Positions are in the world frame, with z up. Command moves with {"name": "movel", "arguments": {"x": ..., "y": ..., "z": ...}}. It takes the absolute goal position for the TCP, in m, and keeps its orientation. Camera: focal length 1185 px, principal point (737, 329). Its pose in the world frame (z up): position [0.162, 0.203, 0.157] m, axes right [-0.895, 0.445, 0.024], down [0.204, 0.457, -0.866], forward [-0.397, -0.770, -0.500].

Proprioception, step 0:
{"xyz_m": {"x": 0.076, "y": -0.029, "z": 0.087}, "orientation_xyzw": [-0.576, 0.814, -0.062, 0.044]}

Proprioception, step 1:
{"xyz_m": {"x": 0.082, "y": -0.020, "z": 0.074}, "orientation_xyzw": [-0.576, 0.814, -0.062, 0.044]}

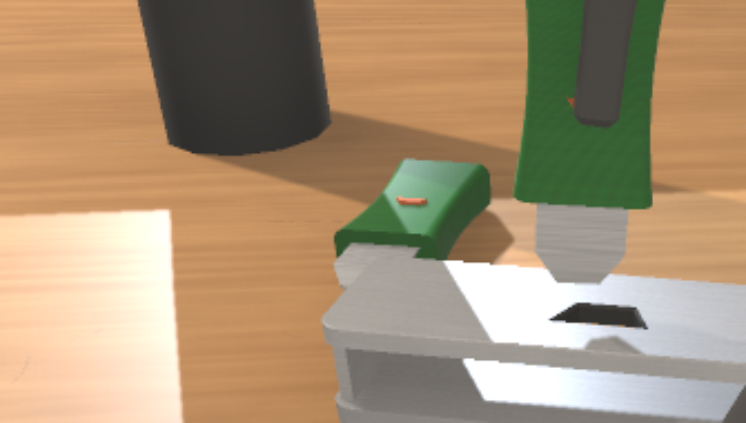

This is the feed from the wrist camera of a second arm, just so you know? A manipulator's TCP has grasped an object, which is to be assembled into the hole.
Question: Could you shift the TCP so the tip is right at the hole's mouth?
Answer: {"name": "movel", "arguments": {"x": 0.078, "y": -0.016, "z": 0.066}}

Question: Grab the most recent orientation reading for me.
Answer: [-0.576, 0.814, -0.062, 0.044]

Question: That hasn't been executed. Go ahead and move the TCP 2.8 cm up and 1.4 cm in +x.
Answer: {"name": "movel", "arguments": {"x": 0.096, "y": -0.020, "z": 0.102}}
